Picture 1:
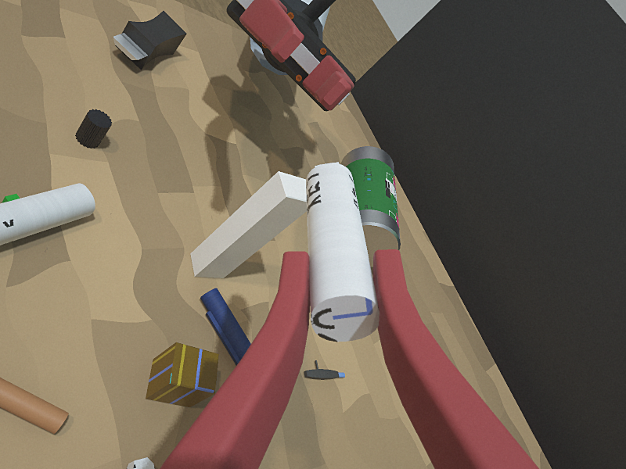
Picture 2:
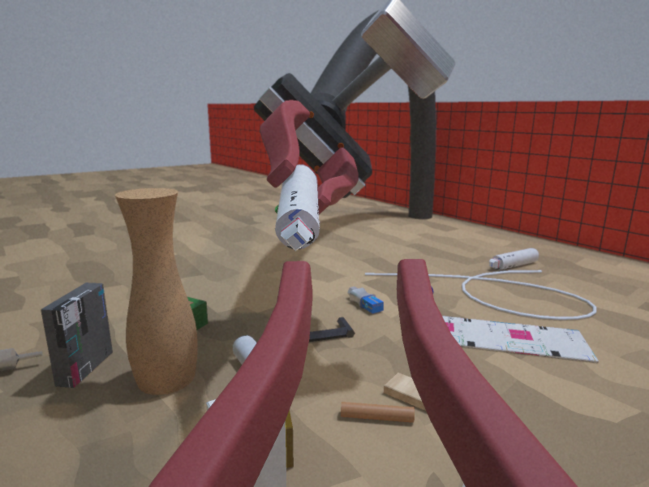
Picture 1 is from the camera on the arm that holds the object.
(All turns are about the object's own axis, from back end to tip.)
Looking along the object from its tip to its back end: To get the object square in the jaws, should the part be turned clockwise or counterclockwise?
counterclockwise
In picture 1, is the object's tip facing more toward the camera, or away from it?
away
